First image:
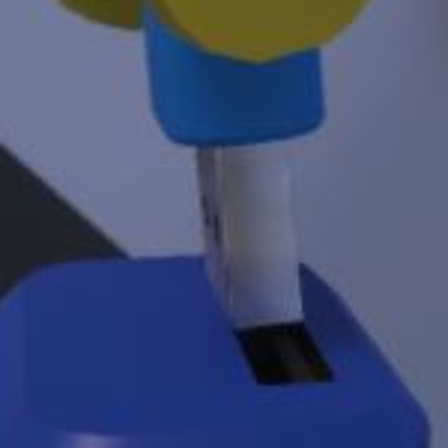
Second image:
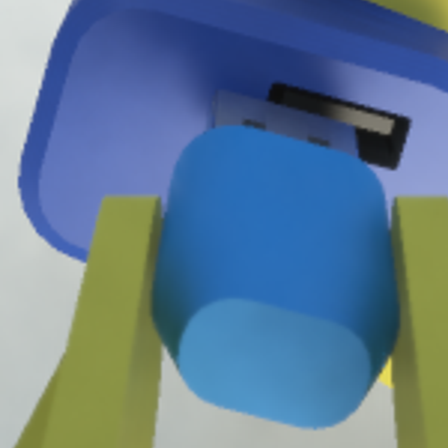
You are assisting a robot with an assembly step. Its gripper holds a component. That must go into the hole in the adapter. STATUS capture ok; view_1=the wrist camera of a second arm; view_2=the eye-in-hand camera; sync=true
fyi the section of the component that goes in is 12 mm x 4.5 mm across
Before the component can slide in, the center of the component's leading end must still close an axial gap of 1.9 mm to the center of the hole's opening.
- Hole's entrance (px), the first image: (280, 349)
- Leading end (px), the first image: (253, 299)
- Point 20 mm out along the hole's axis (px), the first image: (277, 34)
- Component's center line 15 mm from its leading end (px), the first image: (232, 75)
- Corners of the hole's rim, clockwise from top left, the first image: (228, 321), (299, 317), (338, 381), (258, 386)
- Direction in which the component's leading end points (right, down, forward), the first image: [0.09, 0.98, 0.15]
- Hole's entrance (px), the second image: (334, 126)
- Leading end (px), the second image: (279, 130)
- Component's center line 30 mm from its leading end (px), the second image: (275, 328)
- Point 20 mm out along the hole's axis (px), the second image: (348, 222)
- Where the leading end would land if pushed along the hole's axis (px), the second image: (279, 122)
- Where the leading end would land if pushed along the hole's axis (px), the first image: (253, 327)
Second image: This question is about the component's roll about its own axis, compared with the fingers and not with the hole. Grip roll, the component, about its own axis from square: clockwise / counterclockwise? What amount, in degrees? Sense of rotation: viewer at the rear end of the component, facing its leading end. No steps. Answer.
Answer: Clockwise, 16°
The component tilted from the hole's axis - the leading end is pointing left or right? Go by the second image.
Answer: Right
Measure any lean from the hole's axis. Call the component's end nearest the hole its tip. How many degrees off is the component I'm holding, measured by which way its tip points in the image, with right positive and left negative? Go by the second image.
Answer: 2°
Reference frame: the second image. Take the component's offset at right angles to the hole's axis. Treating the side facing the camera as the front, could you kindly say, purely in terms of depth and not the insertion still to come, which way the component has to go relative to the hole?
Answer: Toward the back
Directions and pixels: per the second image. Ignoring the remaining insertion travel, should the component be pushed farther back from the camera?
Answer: Yes.
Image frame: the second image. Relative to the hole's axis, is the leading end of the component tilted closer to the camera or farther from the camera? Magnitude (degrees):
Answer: Closer, 4°
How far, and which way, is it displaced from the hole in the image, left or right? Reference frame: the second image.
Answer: 5 mm left
